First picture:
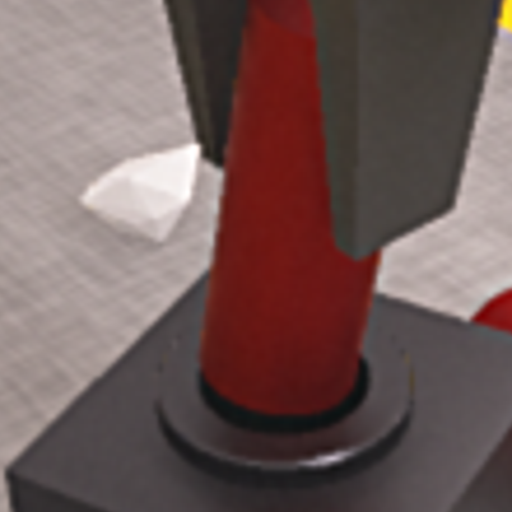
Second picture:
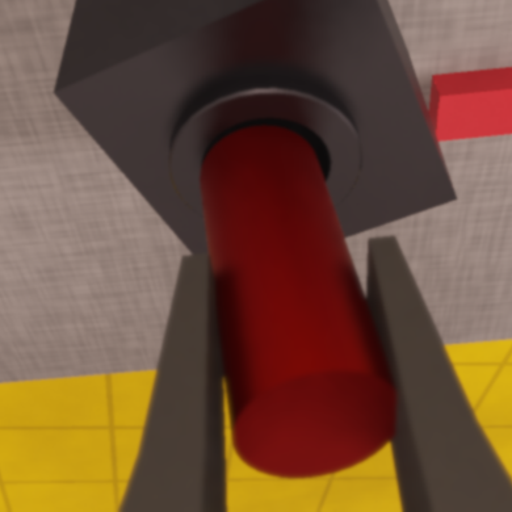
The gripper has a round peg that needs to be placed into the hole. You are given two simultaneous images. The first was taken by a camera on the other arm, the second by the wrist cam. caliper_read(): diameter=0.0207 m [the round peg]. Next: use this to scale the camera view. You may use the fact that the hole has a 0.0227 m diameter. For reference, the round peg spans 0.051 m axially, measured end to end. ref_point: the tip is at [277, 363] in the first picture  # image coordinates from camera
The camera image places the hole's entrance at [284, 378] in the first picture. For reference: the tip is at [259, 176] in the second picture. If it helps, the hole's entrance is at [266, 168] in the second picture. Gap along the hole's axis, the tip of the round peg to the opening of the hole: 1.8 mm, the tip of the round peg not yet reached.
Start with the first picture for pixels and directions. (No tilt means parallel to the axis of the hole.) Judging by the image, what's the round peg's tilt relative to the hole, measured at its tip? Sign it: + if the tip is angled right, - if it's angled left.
-9°
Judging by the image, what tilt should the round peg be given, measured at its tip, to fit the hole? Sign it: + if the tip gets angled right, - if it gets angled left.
9°
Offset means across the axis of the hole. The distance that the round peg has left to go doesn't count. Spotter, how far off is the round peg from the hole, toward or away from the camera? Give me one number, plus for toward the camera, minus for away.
-0.9 mm
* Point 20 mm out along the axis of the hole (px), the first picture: [281, 251]
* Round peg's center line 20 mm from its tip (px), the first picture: [300, 235]
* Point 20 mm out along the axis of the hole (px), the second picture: [273, 256]
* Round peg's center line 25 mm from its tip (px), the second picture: [283, 276]
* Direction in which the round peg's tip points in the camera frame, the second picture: [-0.16, -0.60, 0.78]
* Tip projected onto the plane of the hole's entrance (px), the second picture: [259, 169]
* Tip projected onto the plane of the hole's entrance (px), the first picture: [277, 374]
